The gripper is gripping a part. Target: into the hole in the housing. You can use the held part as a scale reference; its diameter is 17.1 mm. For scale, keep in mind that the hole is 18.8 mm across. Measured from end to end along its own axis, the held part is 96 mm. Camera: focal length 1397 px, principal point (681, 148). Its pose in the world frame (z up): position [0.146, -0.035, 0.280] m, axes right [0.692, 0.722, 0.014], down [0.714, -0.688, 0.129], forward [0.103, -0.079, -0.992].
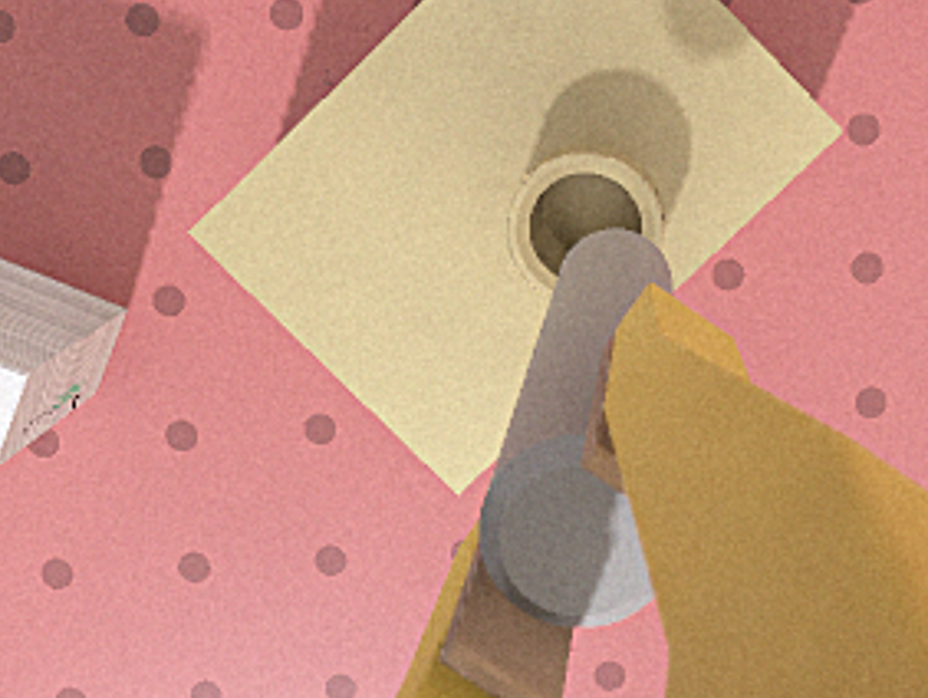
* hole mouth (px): (585, 230)
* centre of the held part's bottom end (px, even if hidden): (615, 282)
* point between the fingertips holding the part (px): (594, 446)
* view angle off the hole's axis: 11.2°
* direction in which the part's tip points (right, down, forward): [-0.01, -0.13, 0.99]
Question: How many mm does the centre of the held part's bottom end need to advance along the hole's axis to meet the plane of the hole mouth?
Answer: Can't tell exactly when looking along the axis: probably 12 to 36 mm. A look from the side would help.
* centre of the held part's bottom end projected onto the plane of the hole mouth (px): (619, 255)
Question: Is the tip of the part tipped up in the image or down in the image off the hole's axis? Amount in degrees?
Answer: 0.0°
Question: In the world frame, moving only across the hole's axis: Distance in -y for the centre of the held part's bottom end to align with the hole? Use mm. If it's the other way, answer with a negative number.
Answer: 1.2
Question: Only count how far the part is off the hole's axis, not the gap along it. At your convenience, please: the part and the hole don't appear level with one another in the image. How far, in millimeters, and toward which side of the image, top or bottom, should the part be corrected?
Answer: Toward the top, 4.2 mm
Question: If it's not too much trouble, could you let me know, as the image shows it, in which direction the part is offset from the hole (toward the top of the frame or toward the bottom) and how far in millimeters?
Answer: Toward the bottom of the frame, 4.2 mm
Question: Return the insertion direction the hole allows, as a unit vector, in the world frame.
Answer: [0.00, 0.00, -1.00]
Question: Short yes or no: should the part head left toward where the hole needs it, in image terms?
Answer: Yes
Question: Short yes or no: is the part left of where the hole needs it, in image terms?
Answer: No
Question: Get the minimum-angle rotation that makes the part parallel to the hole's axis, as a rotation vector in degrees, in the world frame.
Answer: [0, 0, 0]
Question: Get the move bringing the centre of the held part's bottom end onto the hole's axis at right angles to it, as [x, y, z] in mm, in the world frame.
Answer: [-6.9, -1.2, 0.0]
